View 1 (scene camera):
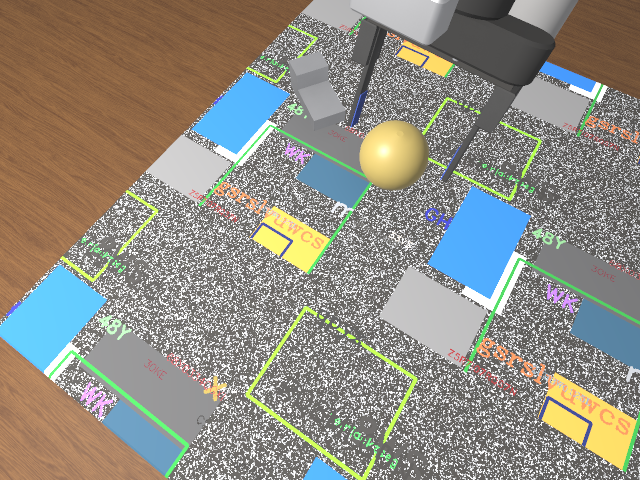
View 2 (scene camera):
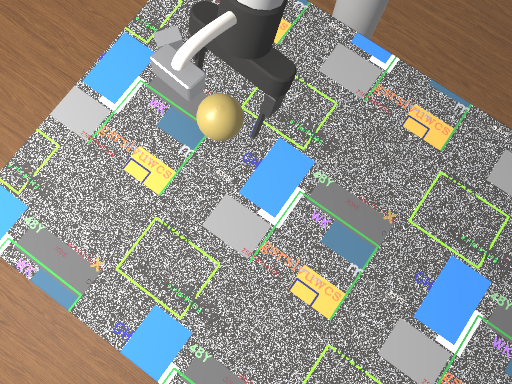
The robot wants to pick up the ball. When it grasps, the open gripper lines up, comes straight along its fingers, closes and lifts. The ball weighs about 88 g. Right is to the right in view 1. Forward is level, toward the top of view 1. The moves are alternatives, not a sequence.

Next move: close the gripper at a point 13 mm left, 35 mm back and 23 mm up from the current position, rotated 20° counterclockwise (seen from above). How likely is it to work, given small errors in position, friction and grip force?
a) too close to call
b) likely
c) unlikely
c

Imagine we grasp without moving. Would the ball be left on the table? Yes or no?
No

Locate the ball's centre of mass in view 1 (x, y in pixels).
(393, 156)

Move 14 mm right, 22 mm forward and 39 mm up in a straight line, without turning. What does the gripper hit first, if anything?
Nothing

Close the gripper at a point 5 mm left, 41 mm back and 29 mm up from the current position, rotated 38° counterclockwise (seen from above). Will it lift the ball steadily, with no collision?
No

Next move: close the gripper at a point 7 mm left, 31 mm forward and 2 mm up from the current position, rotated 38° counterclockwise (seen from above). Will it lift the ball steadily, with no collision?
No.

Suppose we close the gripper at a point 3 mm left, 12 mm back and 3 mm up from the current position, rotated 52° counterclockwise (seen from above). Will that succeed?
Yes.

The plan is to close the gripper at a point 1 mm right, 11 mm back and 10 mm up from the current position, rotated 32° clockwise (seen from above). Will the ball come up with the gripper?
Yes

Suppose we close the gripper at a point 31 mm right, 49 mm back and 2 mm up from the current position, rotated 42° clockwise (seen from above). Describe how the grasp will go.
A finger hits the ball on the way in.

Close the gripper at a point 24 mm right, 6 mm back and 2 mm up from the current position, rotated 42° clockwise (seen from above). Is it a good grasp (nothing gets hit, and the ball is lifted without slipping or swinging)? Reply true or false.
false

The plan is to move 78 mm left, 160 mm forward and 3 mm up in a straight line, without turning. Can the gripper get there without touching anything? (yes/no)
no

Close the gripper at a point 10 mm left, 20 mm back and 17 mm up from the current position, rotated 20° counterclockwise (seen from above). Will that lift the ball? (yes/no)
yes

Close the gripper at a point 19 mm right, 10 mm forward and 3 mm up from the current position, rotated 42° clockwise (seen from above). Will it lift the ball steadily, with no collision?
No

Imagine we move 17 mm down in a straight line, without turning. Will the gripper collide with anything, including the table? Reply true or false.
false
